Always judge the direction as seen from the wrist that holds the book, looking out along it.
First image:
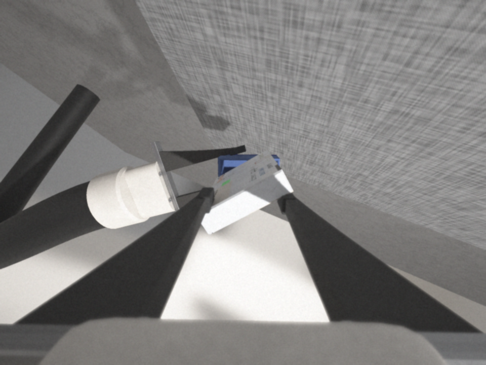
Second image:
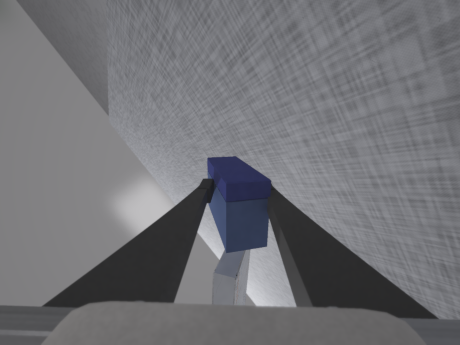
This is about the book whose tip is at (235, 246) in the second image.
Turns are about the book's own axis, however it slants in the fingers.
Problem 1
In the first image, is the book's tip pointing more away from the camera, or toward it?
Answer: away
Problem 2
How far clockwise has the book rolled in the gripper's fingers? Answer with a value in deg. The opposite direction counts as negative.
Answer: -30
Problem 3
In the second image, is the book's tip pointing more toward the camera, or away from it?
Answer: toward
